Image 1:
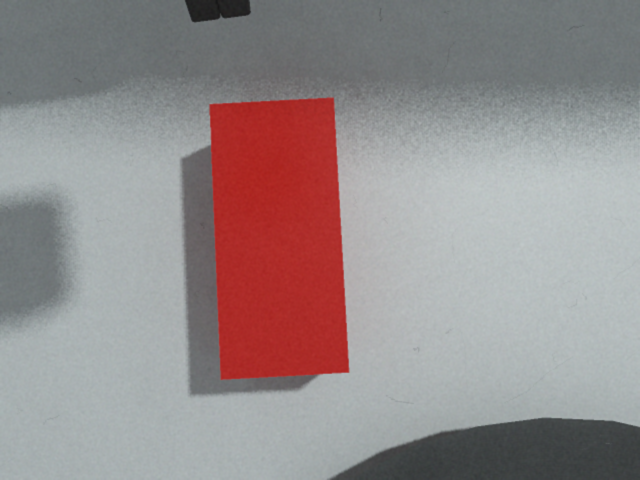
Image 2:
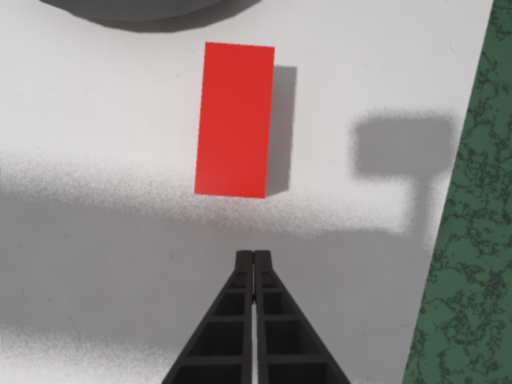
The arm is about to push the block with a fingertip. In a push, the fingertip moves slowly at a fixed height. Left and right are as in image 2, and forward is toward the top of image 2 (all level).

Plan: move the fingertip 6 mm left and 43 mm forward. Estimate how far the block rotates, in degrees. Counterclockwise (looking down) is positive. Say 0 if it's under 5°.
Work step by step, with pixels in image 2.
The push goes from [253, 258] to [243, 183].
In image 2, it goes mostly up.
The center of mass is at [237, 129]. Projected to the push's height, it's at [235, 123].
The push's line passes through the center of mass.
Pushing up, through the center of mass, slides it with almost no turn.
Answer: 0
